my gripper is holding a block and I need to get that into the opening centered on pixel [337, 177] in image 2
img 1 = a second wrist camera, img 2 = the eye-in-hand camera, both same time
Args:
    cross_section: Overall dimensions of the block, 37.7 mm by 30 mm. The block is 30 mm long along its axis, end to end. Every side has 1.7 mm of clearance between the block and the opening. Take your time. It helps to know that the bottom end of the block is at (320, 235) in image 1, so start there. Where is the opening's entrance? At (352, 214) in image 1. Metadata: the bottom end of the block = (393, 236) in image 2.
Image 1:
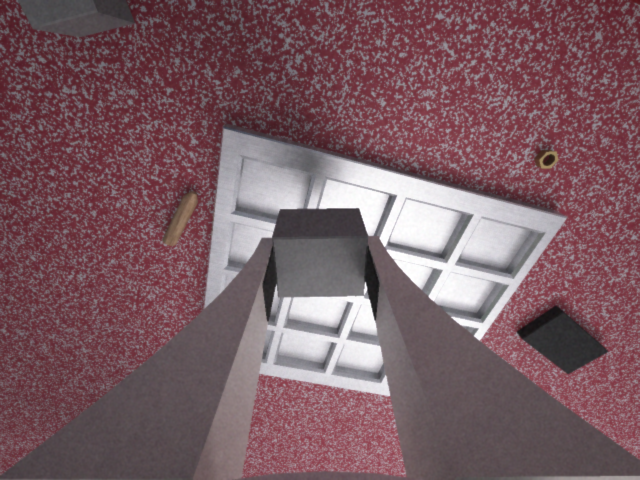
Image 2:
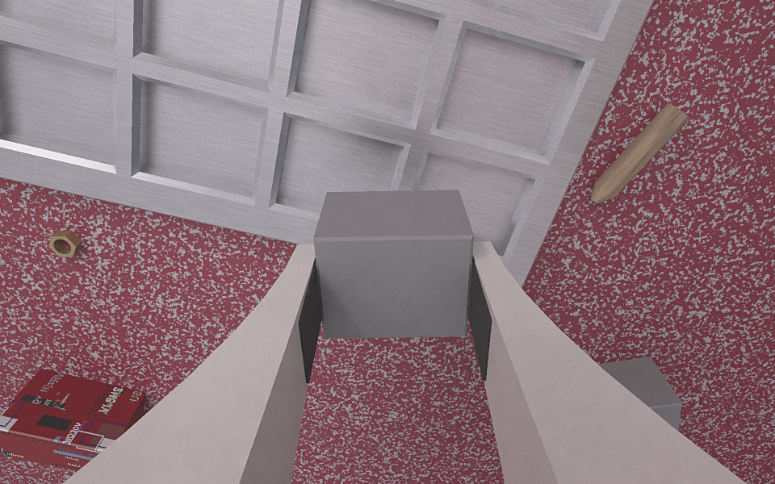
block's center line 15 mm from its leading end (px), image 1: (320, 251)
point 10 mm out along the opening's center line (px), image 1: (353, 220)
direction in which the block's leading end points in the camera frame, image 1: [0.00, -0.47, 0.88]
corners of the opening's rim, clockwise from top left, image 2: (288, 118), (404, 148), (381, 230), (274, 205)
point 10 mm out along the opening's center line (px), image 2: (334, 187)
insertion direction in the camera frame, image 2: [0.00, -0.47, 0.88]
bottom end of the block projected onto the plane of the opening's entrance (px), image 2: (392, 189)
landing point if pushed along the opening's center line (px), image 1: (319, 206)
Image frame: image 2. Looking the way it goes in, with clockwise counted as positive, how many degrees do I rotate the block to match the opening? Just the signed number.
+16
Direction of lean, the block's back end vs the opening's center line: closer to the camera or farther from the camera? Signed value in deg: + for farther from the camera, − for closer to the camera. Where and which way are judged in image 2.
0
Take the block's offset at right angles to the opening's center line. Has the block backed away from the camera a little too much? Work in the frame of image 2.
Yes
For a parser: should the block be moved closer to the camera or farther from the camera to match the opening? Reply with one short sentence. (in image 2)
It should be moved closer to the camera.
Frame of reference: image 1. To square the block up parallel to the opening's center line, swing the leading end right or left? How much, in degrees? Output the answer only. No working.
0°
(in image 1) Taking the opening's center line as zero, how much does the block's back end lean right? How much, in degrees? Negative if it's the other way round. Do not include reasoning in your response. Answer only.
0
